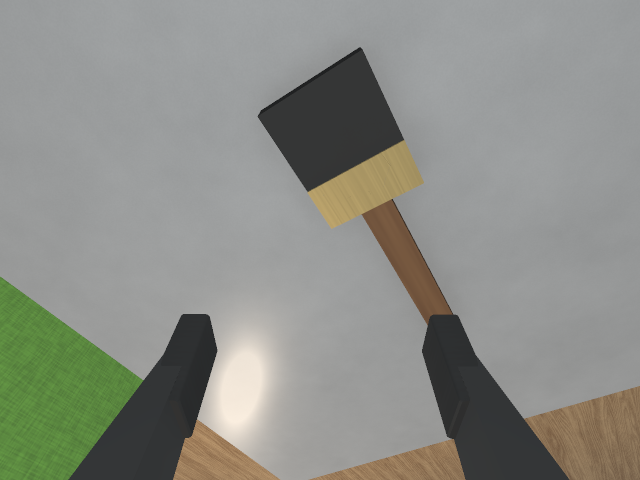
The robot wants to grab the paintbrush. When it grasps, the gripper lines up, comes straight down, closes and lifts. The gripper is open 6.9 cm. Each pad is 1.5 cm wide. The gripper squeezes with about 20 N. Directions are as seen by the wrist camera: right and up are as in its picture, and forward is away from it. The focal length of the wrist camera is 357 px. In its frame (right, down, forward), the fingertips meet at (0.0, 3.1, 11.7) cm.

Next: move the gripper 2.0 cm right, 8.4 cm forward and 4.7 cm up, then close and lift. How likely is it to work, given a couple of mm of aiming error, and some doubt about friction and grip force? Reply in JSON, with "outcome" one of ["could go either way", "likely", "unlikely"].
{"outcome": "likely"}
